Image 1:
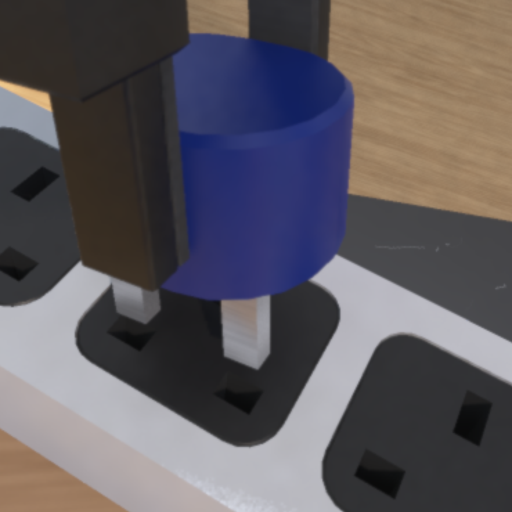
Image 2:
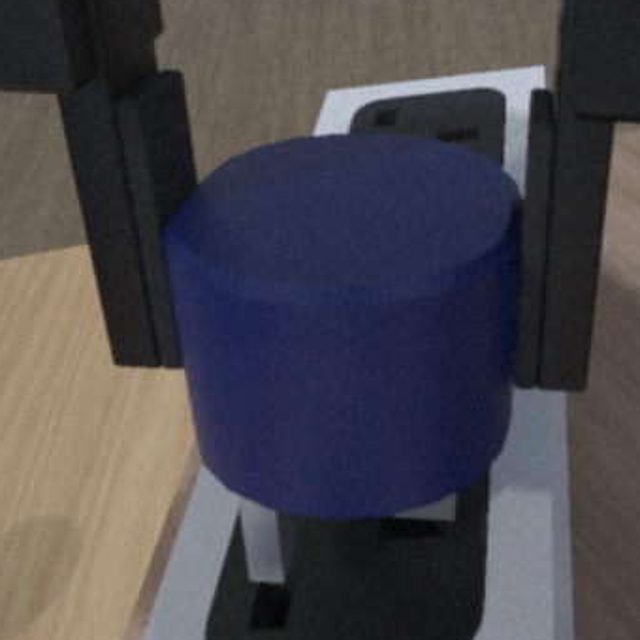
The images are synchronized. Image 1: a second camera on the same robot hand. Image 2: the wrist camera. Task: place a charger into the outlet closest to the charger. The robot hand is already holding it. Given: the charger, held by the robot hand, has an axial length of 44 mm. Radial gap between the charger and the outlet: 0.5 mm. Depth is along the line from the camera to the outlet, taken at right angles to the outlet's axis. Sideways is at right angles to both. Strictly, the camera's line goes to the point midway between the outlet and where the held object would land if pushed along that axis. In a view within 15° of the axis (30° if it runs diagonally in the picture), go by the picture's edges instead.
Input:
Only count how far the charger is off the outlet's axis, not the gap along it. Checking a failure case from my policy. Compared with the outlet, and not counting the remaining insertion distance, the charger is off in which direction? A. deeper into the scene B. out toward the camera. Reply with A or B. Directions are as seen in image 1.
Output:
A

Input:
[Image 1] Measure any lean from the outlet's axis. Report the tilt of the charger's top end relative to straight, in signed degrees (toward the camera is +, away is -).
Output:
-14.7°

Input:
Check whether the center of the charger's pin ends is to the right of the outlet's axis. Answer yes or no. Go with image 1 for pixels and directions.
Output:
yes

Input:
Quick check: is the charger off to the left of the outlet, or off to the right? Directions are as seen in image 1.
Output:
It's off to the right.

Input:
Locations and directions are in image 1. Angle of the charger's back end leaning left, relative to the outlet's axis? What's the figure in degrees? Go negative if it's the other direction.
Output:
+6.3

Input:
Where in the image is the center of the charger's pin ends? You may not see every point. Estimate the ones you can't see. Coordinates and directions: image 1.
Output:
(221, 299)

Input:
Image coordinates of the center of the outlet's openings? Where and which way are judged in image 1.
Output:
(214, 320)

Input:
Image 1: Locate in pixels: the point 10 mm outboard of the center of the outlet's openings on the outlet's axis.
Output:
(216, 289)

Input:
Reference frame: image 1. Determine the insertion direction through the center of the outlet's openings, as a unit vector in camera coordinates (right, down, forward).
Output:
[-0.16, 0.70, 0.70]

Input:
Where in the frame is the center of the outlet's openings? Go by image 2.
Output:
(357, 525)

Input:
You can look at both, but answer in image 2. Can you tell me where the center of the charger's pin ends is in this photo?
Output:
(367, 507)

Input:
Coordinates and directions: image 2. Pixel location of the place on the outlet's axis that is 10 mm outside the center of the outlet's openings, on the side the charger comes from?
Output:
(338, 479)

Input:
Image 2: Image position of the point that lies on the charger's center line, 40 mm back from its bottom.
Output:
(355, 228)

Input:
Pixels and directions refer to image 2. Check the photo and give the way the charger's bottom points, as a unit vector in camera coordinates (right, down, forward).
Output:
[-0.04, 0.86, 0.51]

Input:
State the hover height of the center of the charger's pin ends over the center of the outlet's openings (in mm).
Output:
3.8 mm

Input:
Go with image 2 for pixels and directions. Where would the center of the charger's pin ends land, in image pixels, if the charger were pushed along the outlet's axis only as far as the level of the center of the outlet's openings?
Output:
(374, 523)

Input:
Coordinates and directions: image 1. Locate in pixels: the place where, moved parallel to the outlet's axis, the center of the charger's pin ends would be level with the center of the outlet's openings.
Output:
(220, 310)
